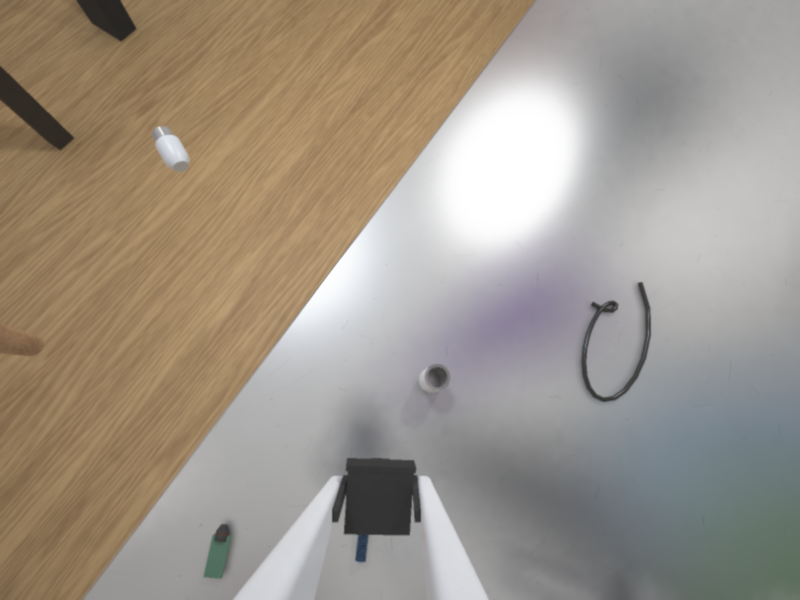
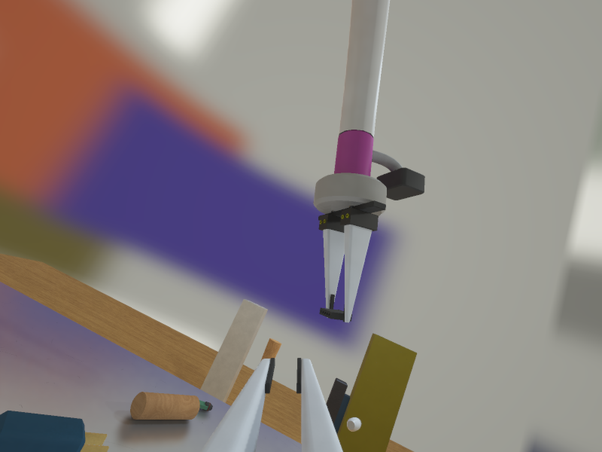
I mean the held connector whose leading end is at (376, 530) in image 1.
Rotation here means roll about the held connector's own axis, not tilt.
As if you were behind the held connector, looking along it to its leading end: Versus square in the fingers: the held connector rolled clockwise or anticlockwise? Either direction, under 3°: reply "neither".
anticlockwise
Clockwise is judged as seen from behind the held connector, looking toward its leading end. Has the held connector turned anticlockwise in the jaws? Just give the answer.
yes
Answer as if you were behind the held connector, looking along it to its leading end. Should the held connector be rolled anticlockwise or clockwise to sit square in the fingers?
clockwise
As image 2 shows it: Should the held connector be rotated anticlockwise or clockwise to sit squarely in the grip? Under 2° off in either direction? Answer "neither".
anticlockwise
